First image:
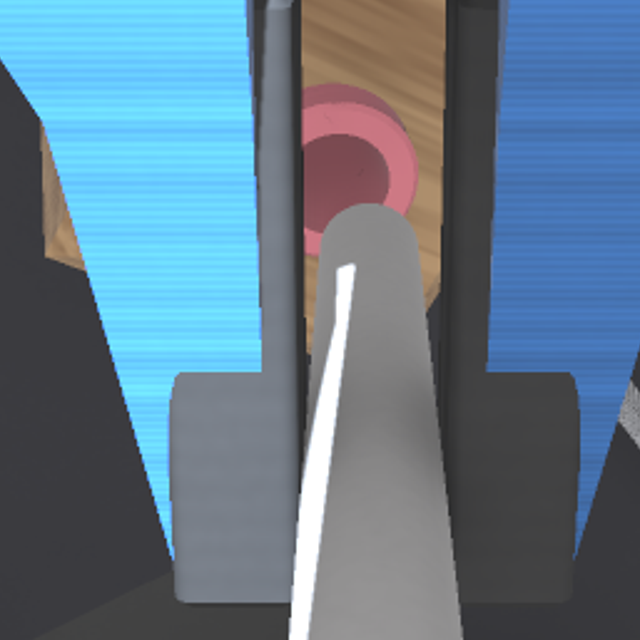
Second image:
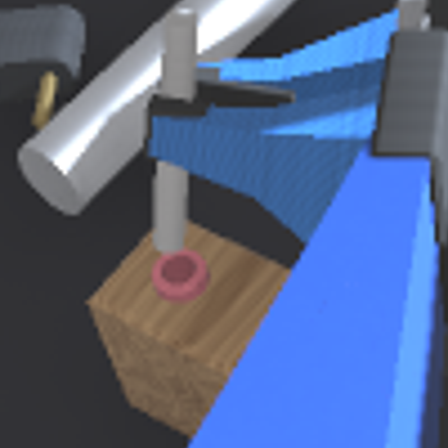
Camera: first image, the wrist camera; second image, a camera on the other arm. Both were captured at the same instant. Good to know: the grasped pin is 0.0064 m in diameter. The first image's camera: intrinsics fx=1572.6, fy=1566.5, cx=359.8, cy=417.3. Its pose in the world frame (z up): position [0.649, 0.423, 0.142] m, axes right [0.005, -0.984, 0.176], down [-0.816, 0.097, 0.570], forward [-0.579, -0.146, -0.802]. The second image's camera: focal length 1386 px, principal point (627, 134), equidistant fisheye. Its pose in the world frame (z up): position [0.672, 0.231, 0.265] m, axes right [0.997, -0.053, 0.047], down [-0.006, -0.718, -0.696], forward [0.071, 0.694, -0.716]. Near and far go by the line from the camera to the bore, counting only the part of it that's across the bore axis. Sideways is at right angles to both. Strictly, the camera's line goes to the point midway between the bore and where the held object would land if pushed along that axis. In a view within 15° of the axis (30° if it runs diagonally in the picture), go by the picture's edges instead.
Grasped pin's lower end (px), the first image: (369, 250)
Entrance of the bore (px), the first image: (335, 184)
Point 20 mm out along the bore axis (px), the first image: (390, 336)
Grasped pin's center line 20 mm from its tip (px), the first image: (371, 364)
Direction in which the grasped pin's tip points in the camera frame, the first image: [0.00, -0.40, 0.92]
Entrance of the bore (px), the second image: (178, 269)
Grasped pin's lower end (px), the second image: (168, 242)
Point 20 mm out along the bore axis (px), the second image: (159, 206)
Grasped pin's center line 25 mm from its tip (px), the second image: (173, 144)
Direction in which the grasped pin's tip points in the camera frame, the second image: [-0.24, 0.80, 0.56]
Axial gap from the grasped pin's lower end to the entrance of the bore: 10 mm
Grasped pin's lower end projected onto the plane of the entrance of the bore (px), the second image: (177, 272)
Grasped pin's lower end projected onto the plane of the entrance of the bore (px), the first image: (344, 184)
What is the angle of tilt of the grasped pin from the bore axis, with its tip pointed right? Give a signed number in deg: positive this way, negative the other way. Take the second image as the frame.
-15
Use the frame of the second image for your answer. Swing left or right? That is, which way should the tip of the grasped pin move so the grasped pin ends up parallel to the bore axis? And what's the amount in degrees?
15 degrees right
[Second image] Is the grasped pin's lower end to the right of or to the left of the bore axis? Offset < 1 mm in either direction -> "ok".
ok
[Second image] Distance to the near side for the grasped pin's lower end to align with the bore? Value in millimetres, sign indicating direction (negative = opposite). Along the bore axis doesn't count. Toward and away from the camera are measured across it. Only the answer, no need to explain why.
-1
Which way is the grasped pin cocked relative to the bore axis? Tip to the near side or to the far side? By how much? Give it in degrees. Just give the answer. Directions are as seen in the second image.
5 degrees to the near side
